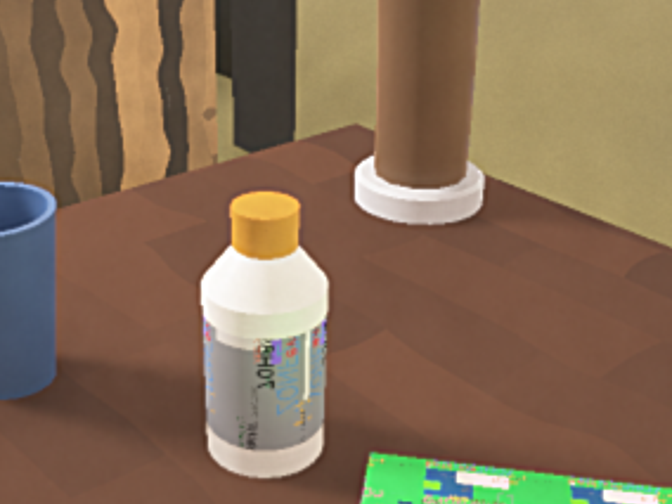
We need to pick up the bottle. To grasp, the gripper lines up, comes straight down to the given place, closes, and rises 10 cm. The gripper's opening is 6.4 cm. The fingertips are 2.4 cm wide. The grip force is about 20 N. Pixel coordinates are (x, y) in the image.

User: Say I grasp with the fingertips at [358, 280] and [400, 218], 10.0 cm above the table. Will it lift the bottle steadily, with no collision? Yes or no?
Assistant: No
